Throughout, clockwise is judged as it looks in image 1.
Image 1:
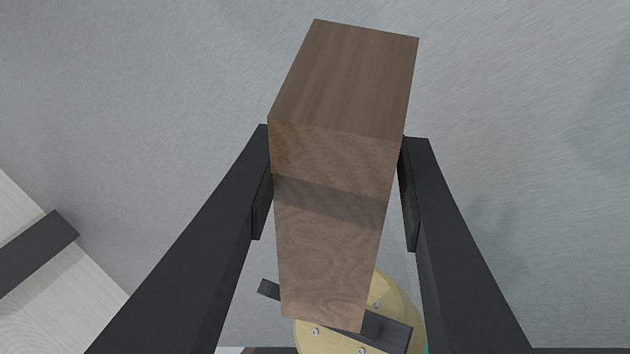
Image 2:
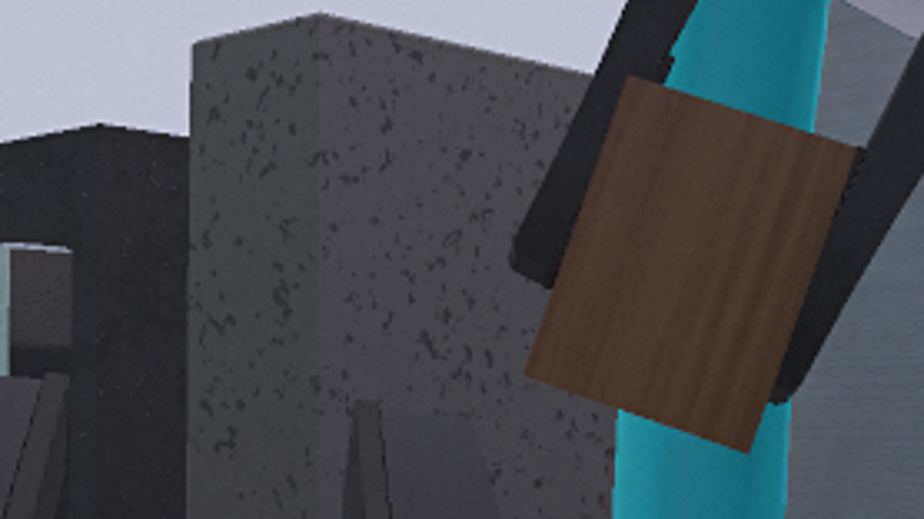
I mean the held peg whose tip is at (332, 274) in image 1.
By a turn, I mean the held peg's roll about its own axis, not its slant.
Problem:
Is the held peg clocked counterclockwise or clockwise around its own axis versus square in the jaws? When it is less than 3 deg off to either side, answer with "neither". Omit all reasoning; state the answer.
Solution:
clockwise
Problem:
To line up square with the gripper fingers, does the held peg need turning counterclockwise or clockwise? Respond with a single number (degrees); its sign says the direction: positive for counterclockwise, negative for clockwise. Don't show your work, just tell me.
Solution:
8
